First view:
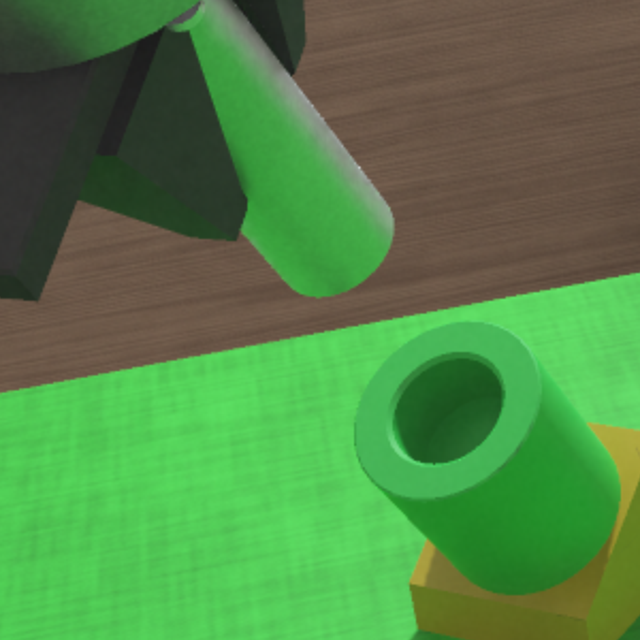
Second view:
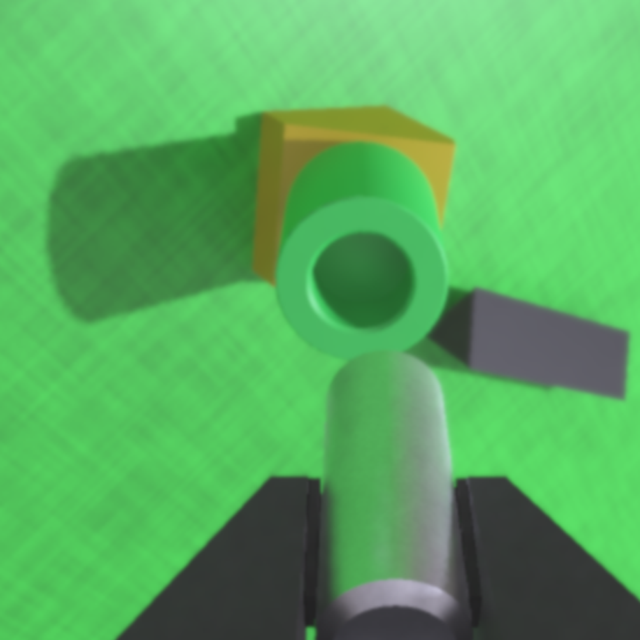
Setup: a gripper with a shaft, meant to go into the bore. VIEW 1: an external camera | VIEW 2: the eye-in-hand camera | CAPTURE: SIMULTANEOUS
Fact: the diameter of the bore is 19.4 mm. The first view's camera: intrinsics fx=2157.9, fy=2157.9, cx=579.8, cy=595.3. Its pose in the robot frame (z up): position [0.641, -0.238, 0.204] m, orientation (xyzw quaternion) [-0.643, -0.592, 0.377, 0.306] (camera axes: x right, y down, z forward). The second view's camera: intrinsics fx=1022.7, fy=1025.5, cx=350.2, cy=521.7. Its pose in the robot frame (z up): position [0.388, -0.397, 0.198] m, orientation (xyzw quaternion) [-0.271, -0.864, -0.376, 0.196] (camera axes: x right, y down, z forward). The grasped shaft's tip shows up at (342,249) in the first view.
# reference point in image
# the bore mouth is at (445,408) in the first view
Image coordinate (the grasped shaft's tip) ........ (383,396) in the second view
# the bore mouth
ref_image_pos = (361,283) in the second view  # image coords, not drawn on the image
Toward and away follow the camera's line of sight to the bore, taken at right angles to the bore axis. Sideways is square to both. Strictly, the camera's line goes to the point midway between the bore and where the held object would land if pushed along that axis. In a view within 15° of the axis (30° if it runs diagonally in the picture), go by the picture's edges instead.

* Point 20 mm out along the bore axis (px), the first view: (389,344)
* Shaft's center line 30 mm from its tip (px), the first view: (240,125)
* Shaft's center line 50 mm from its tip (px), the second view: (392,606)
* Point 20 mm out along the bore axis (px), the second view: (362,329)
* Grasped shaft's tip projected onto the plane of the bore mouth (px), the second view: (378,292)
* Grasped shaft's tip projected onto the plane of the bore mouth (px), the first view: (460,390)
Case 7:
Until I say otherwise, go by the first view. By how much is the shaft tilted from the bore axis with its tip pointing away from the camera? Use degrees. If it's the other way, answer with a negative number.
1
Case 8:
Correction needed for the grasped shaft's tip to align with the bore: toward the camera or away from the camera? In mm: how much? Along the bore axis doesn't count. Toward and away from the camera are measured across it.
Toward, 0.9 mm
